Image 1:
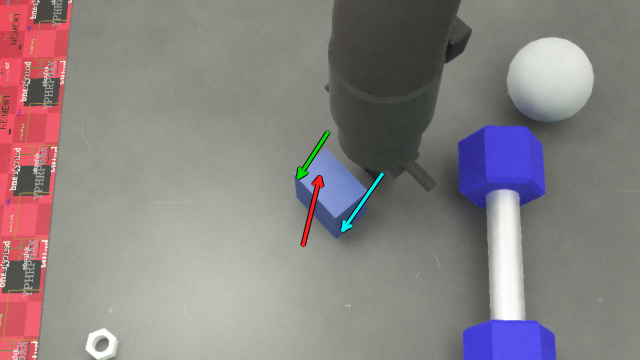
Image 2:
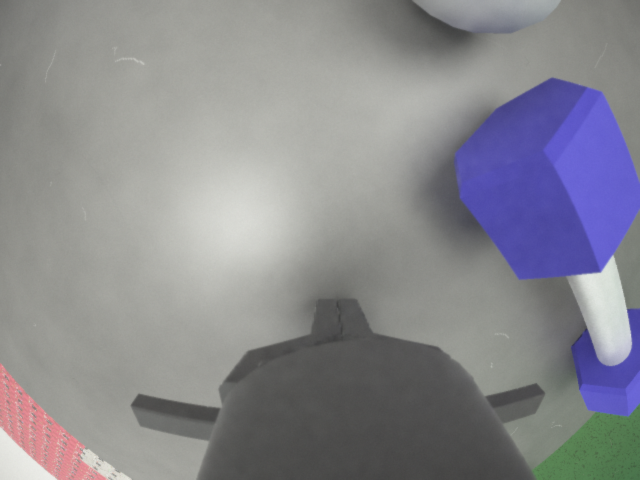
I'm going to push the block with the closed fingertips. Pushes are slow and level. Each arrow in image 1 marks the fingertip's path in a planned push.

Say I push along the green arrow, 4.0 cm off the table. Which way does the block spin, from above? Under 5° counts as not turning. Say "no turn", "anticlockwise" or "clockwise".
anticlockwise

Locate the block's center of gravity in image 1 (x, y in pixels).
[331, 194]
